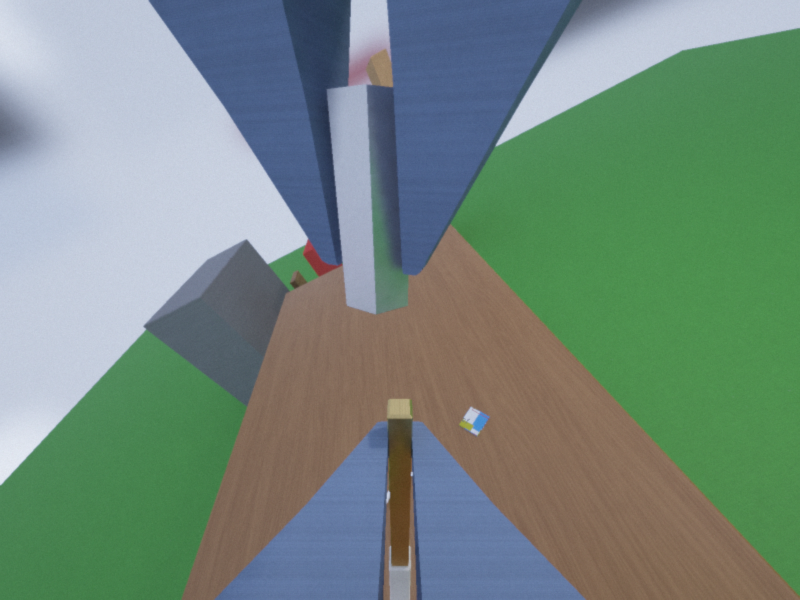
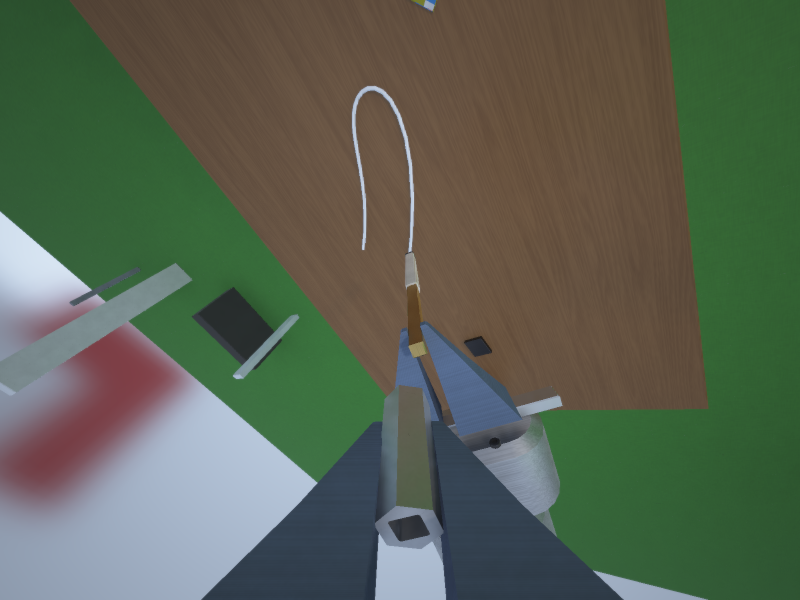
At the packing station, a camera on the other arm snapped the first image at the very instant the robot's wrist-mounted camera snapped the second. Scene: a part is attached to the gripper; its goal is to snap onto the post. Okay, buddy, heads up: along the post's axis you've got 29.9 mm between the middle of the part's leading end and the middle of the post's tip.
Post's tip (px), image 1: (400, 406)
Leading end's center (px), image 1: (378, 298)
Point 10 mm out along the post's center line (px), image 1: (400, 376)
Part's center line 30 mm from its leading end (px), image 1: (372, 138)
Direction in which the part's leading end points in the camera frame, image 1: [0.00, 0.89, 0.45]
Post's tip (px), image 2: (418, 350)
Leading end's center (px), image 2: (407, 401)
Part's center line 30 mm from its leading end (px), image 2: (408, 497)
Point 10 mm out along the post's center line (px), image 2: (419, 364)
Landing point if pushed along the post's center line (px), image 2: (406, 351)
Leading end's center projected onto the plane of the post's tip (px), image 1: (382, 402)
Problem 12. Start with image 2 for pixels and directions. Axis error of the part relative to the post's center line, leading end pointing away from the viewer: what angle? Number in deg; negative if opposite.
-0.3
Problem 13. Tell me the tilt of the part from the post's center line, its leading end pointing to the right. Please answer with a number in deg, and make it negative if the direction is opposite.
-0.1
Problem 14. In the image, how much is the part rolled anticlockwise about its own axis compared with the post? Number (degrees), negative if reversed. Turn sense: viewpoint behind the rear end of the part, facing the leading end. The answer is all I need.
0.0
